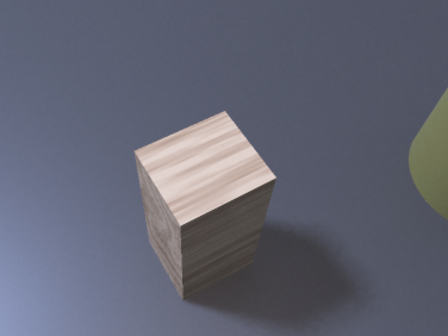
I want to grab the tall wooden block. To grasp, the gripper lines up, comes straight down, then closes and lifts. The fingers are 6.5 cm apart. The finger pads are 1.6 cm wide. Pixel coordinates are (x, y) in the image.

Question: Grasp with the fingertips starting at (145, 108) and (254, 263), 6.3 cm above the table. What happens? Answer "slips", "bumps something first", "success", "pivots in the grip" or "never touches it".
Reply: success
